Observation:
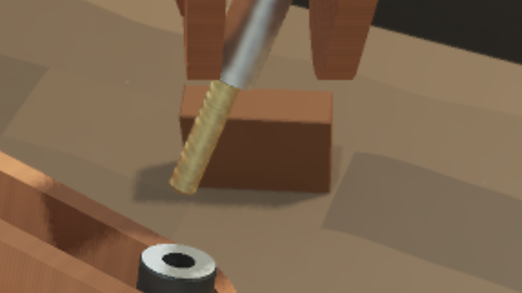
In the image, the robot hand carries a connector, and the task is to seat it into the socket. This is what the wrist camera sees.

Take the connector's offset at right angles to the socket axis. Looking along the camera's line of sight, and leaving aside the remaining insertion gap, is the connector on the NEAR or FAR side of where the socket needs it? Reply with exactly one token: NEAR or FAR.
FAR

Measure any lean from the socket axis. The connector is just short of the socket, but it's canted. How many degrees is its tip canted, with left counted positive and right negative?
+15°

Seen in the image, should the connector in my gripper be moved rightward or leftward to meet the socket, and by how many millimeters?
Rightward, 1.0 mm

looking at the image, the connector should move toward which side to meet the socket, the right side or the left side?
the right side

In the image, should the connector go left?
No
